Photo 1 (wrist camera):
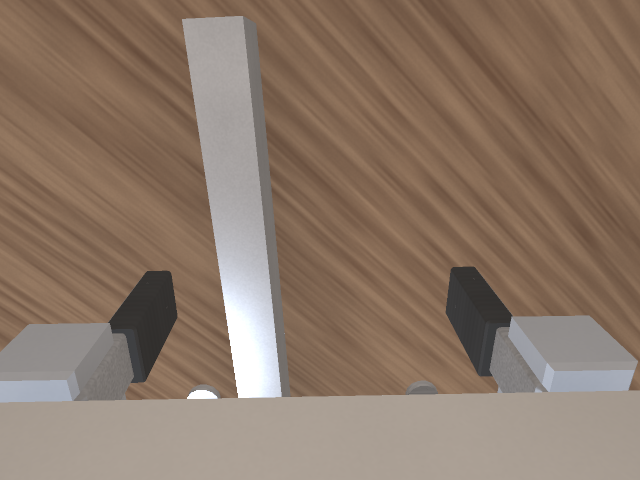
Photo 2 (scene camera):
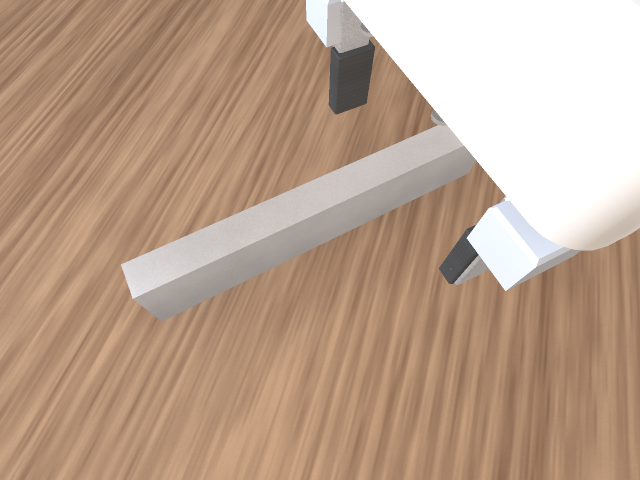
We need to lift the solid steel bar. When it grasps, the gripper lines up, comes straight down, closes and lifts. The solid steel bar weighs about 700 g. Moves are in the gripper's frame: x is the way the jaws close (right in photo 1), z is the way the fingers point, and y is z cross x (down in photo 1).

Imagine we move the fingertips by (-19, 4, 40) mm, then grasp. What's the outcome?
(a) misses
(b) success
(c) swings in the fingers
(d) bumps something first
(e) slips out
b

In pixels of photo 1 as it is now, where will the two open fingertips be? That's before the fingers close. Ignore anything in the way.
(153, 249) and (360, 246)

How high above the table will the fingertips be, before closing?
18 mm

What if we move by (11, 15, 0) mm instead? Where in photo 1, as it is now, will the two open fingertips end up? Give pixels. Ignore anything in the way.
(221, 342) and (480, 338)
